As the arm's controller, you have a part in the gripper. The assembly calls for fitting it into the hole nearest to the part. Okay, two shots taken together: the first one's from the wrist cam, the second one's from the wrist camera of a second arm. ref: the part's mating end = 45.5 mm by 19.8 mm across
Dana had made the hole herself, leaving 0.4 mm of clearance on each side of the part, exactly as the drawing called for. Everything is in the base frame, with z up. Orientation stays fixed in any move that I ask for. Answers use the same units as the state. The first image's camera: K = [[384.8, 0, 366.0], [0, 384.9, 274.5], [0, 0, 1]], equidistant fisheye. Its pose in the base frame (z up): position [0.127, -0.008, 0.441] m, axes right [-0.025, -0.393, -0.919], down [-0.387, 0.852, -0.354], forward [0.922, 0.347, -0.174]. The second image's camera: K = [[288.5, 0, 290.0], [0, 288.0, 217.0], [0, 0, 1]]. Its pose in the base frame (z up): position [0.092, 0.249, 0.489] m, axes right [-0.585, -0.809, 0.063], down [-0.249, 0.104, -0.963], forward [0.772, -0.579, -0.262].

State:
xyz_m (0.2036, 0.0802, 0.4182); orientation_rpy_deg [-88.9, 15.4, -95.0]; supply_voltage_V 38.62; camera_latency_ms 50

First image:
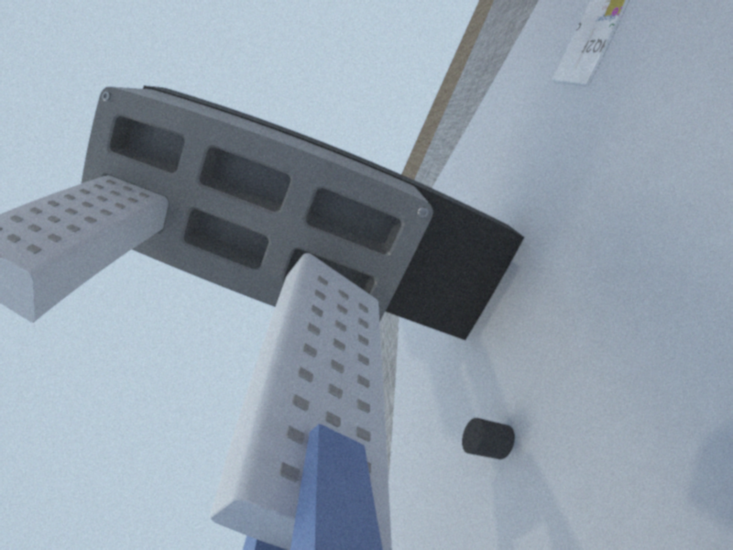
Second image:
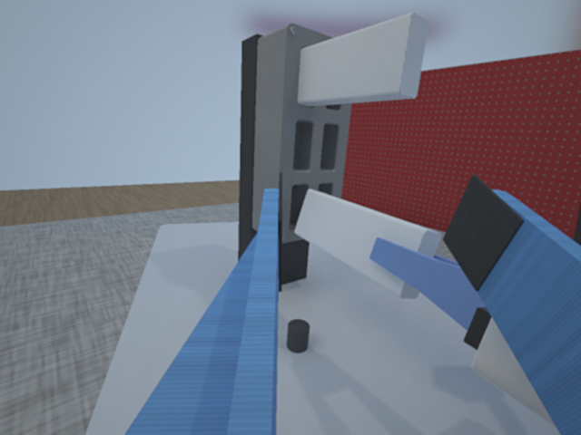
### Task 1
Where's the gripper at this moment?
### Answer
(0.2036, 0.0802, 0.4182)
